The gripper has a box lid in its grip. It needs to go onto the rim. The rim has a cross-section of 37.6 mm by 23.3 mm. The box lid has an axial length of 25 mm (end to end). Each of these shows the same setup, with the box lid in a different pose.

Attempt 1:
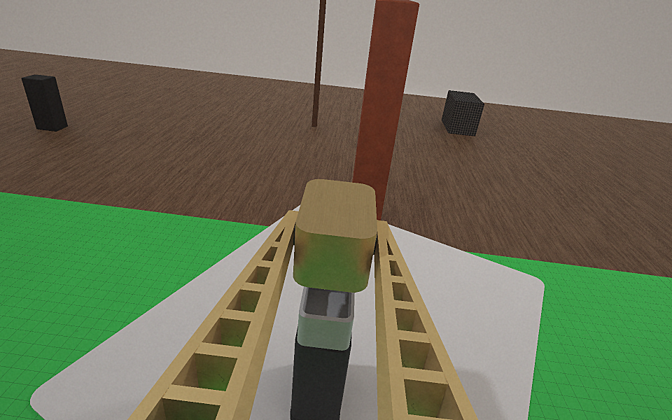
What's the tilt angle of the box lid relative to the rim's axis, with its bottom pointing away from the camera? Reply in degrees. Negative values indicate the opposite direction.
0
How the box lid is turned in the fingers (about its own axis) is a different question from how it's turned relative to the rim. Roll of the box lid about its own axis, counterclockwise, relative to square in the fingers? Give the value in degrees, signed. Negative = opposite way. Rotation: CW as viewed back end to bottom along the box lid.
0
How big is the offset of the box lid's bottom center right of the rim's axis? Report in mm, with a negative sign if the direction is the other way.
0.0
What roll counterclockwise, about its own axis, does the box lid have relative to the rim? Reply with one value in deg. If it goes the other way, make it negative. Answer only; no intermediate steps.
0

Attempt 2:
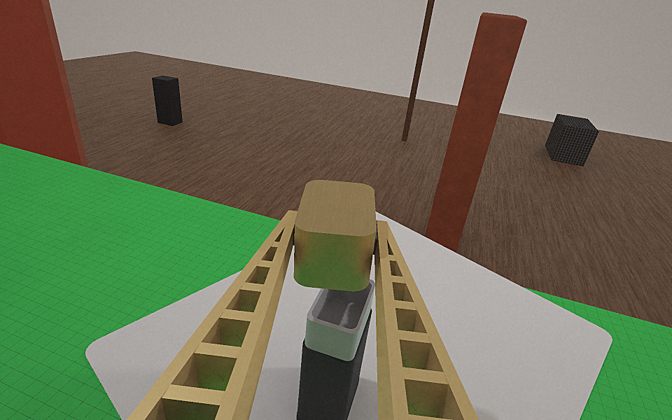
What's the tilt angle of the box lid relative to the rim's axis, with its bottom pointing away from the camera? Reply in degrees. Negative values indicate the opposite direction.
-1
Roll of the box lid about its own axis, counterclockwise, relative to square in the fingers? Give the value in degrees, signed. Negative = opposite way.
0
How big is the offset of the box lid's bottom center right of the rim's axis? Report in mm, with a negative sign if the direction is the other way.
-6.6
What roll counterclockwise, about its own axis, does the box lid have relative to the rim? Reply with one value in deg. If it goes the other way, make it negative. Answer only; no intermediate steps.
14

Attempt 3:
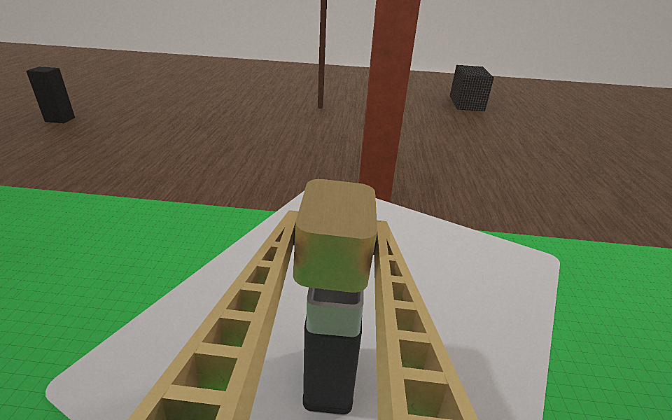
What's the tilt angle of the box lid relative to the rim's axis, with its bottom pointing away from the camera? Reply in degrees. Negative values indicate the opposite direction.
-3
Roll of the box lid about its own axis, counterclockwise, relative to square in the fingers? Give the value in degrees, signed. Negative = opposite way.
0
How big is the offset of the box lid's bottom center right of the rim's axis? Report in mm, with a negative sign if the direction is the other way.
-2.5
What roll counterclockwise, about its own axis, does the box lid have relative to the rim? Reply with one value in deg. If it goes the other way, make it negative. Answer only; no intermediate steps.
0

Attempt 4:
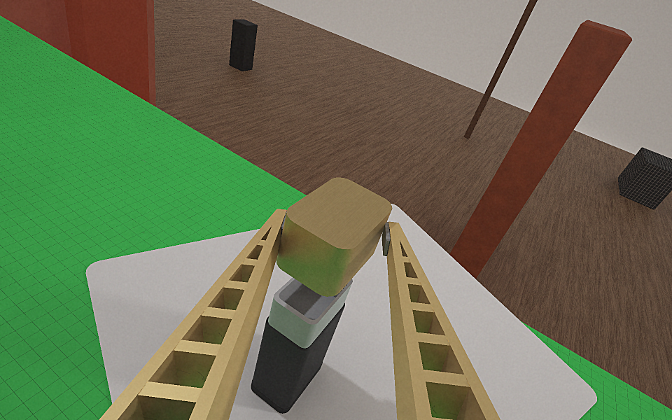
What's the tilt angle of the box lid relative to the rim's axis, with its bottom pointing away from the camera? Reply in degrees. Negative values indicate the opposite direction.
0
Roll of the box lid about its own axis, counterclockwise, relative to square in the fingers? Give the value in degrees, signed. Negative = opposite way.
-27
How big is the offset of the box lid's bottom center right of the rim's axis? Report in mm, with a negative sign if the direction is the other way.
0.9
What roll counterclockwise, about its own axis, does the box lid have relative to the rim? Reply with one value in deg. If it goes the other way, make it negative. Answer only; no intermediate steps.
0

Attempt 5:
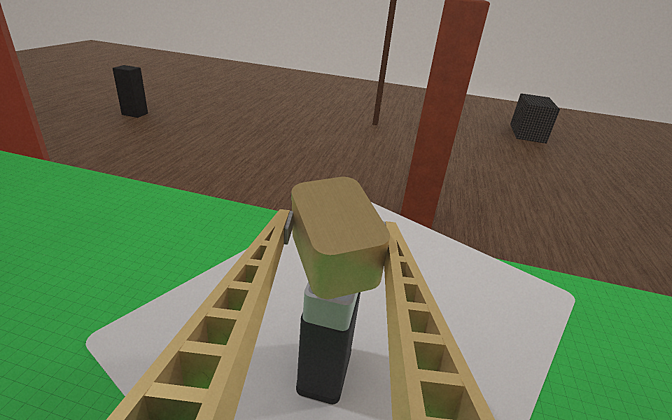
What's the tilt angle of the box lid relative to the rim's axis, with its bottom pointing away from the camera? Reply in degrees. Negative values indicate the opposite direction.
9
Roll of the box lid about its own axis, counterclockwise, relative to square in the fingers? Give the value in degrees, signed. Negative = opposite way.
23
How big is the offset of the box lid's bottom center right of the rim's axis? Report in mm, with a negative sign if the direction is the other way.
-1.8
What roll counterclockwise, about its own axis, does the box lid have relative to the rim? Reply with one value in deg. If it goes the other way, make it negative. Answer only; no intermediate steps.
32
